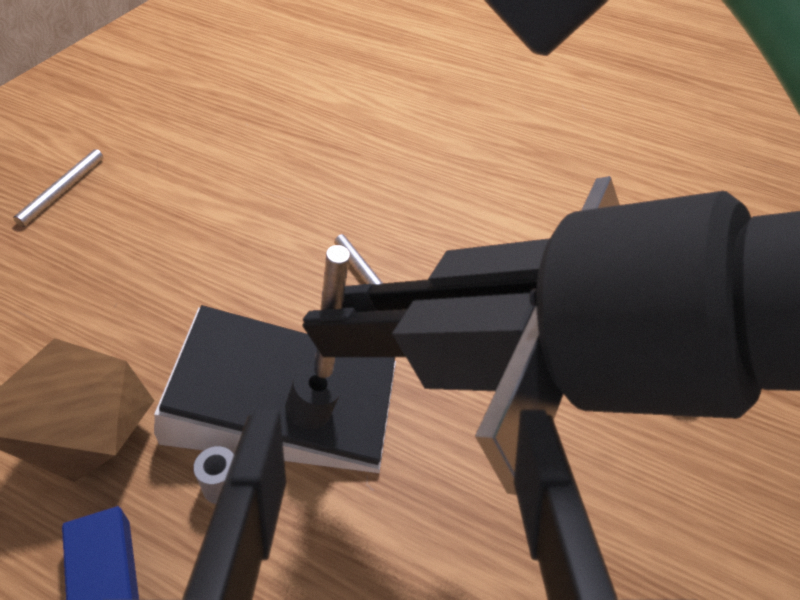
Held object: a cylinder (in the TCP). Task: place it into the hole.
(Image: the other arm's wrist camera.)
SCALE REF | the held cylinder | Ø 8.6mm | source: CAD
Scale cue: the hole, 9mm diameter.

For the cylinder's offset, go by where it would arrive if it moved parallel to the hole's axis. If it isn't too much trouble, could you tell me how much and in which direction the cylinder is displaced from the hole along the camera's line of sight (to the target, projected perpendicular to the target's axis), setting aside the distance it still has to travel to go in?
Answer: 1 mm away from the camera
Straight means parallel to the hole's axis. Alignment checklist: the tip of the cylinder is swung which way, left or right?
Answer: right
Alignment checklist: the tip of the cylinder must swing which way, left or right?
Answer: left
